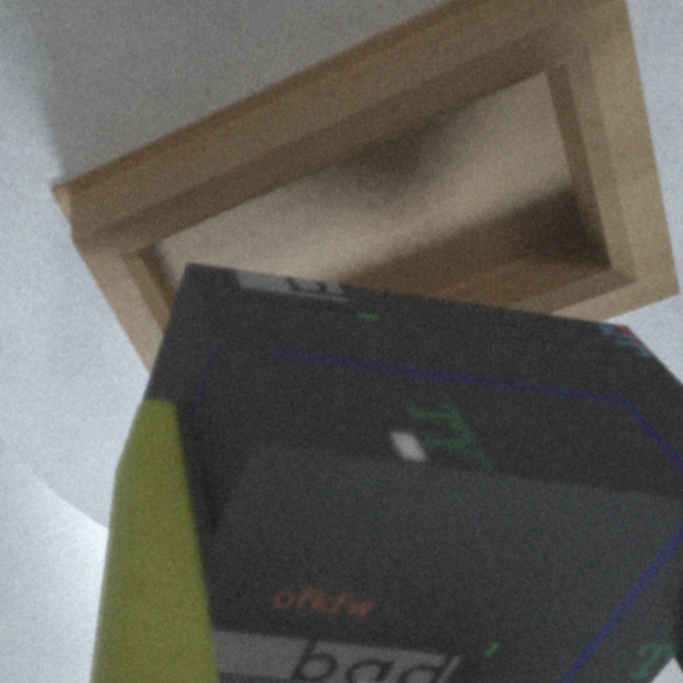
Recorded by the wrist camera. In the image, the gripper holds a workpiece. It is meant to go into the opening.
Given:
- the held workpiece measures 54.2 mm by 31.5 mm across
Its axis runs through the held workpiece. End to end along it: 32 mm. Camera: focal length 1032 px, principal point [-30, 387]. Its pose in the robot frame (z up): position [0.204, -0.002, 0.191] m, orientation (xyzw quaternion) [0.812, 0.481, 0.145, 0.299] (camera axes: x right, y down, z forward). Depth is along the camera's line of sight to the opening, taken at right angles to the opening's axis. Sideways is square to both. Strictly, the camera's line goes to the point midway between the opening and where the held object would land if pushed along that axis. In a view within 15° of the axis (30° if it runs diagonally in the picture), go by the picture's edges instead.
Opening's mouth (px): [376, 267]
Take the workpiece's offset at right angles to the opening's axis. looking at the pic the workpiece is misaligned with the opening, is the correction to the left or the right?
to the right
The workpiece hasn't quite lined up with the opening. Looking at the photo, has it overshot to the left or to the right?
It has overshot to the left.
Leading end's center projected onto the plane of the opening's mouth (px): [327, 316]
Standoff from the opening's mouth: 18.3 mm
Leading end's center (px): [359, 399]
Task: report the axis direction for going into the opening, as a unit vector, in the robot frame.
[0.00, 0.00, -1.00]
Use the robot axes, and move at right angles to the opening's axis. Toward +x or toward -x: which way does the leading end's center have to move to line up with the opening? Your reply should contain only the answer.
-x
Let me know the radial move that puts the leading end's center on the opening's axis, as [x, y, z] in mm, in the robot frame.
[-4.7, 8.1, 0.0]
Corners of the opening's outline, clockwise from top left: [137, 258], [572, 69], [618, 276], [225, 420]
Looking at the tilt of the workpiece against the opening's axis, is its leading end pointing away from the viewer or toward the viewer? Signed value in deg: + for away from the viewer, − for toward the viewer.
0.4
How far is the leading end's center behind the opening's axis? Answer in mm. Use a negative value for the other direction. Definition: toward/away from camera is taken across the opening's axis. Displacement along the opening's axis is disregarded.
4.6
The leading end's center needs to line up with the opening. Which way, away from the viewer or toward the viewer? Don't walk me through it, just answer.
Toward
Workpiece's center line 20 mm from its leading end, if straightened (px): [403, 514]
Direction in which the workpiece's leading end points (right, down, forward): [-0.01, -0.59, 0.81]
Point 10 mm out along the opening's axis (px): [396, 309]
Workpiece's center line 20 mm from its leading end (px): [416, 508]
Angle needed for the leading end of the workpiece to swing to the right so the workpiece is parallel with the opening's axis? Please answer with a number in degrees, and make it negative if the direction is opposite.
4.2
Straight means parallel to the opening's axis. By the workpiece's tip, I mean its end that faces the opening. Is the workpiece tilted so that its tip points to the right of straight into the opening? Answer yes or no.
no
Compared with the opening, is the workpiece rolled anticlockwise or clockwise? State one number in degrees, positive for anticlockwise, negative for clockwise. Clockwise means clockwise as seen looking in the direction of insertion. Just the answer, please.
-39.1
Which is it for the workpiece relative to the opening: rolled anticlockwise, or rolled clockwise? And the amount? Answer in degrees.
Clockwise, 39.1 degrees
